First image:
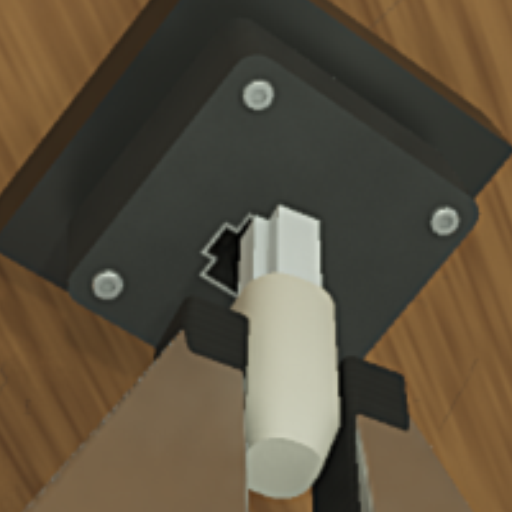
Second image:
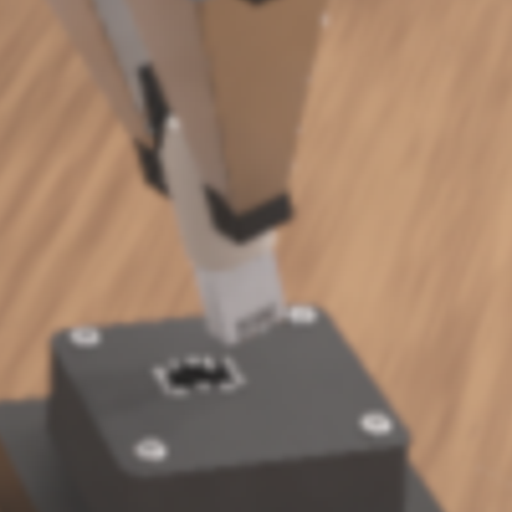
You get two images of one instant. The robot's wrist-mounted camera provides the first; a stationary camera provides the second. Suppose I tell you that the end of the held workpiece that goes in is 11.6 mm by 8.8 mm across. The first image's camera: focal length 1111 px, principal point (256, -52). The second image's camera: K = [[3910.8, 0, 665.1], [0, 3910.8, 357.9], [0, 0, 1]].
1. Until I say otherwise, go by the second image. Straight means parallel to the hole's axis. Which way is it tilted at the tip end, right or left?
right

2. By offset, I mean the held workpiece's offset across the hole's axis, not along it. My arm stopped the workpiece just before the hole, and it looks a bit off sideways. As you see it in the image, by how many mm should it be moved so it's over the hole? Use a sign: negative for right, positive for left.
+7.7 mm

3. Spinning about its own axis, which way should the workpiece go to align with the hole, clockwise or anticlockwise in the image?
It should go clockwise.

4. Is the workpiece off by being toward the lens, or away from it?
Away from the lens, 3.8 mm.

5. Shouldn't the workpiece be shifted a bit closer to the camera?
Yes

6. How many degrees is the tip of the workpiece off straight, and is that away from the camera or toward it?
3°, away from the camera

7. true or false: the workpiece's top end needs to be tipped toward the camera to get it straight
false

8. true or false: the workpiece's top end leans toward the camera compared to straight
true
